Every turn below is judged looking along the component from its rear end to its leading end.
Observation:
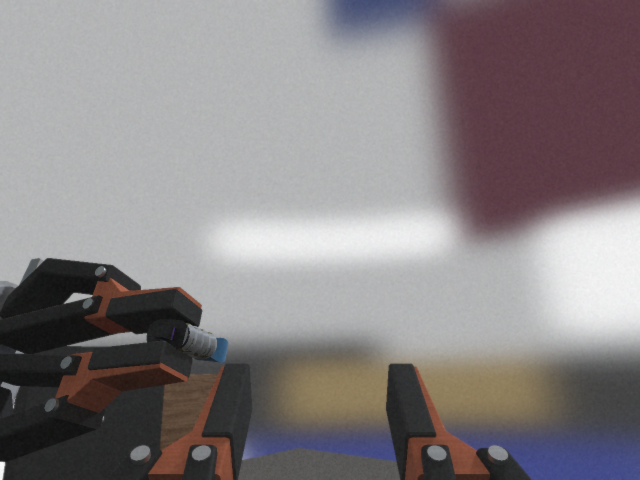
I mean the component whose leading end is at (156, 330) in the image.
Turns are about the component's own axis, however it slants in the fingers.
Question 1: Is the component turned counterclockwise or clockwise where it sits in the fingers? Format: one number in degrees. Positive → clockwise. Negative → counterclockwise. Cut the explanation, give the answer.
-9
